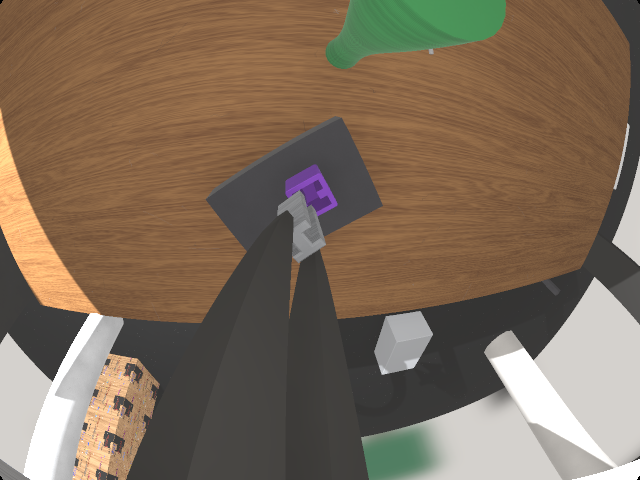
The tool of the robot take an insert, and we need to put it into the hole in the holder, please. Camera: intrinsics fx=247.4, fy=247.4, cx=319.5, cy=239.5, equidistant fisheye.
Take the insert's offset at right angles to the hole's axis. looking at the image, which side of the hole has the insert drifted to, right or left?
left
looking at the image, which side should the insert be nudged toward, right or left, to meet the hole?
right
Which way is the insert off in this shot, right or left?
It's off to the left.
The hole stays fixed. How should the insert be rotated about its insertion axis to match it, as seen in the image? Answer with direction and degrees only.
clockwise 7 degrees
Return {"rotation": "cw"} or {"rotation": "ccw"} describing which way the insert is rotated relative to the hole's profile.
{"rotation": "ccw"}
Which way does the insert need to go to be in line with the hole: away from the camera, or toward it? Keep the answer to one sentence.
It needs to go toward the camera.
